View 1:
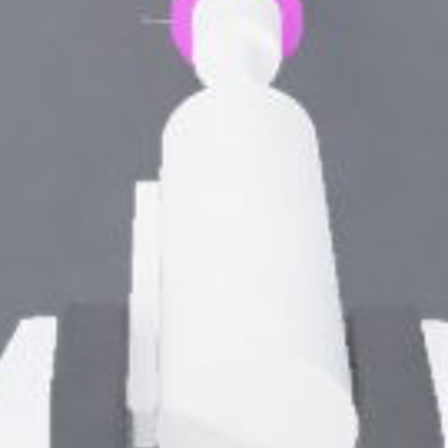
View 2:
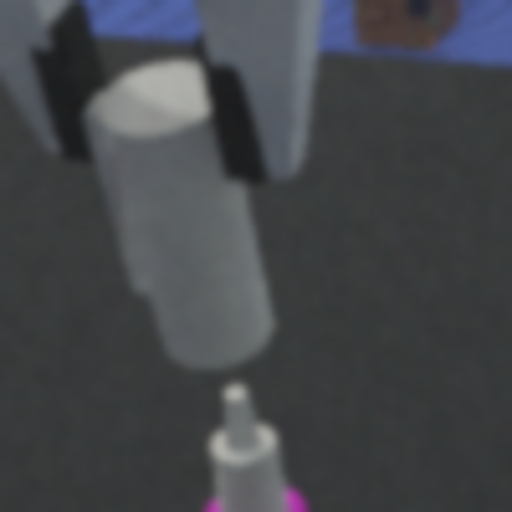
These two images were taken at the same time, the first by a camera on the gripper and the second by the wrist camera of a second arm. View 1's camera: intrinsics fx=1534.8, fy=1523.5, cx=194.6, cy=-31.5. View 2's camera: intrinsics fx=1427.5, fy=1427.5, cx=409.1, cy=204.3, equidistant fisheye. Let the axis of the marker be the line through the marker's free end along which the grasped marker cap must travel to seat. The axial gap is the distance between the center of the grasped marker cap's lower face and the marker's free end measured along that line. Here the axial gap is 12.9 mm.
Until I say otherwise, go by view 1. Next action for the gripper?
Tilt the grasped marker cap's back end 12° towards the camera, pivoting on its leading end. Shift the grasped marker cap 2.6 mm towards the camera. Then push it straight on.
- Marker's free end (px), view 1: (237, 84)
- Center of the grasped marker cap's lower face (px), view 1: (239, 147)
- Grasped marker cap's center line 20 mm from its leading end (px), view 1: (246, 263)
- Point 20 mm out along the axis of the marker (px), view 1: (237, 149)
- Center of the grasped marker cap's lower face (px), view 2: (218, 331)
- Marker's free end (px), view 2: (235, 392)
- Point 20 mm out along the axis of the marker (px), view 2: (218, 280)
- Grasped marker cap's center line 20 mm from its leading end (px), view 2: (192, 227)
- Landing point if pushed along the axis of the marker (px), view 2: (229, 402)
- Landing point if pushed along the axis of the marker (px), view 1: (238, 105)
